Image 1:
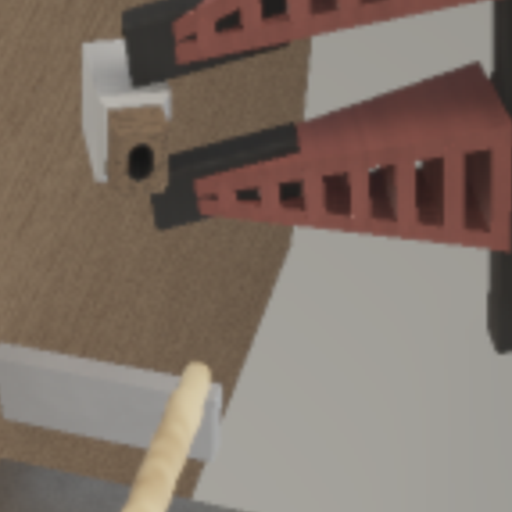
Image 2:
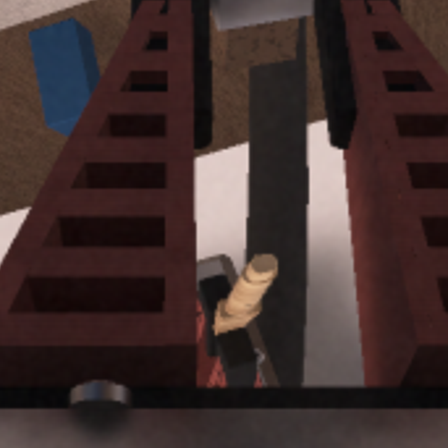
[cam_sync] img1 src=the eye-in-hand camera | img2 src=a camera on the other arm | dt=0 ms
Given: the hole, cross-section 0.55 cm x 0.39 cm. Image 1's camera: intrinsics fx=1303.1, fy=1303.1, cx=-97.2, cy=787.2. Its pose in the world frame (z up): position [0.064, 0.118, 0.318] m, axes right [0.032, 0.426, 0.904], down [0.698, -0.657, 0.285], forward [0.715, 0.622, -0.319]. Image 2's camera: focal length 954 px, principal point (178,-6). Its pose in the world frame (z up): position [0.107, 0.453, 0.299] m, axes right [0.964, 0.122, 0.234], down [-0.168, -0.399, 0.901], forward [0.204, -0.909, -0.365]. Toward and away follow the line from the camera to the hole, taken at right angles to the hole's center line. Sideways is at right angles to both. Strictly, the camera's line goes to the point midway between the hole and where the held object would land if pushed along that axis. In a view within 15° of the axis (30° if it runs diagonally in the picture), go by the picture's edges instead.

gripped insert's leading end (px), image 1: (196,379)
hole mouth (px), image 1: (140,162)
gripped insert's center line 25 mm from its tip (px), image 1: (151,492)
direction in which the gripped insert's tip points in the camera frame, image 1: [0.35, -0.72, 0.60]
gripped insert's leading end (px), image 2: (264,263)
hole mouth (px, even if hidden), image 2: (252,45)
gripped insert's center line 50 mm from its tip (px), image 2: (238,308)
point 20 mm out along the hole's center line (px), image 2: (248,135)
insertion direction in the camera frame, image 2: [-0.02, -0.74, -0.67]
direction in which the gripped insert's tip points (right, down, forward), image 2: [0.04, -0.46, -0.89]
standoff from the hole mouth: 58.1 mm
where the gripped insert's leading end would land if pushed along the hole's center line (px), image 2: (279,41)
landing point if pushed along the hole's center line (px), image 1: (139,188)
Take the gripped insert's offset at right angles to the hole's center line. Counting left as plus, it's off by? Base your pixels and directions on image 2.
-3.8 mm
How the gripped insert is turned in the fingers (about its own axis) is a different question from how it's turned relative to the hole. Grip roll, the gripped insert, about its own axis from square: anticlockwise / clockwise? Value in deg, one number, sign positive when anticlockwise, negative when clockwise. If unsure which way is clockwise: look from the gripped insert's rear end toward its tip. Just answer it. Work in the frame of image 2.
5
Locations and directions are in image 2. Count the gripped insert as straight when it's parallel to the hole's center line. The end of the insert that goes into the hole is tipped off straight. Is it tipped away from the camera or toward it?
toward
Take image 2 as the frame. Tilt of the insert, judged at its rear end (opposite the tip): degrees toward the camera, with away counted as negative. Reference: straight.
-20°
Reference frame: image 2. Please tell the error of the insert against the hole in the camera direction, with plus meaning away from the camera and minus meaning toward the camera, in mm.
+1.2 mm
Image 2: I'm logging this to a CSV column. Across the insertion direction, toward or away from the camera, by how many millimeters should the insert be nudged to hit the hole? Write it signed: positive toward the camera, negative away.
1.2
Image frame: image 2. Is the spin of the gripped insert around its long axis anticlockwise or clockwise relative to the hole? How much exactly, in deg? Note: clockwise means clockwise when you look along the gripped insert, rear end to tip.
anticlockwise, 1°
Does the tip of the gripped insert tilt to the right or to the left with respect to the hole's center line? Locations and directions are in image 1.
right
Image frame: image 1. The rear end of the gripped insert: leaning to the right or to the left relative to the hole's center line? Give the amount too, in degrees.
left, 20°
